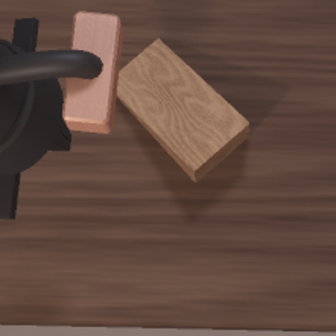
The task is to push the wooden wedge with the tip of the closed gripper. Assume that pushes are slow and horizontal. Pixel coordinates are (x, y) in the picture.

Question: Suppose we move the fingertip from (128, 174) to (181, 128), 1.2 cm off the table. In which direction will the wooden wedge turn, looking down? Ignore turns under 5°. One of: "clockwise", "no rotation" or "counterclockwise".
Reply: no rotation
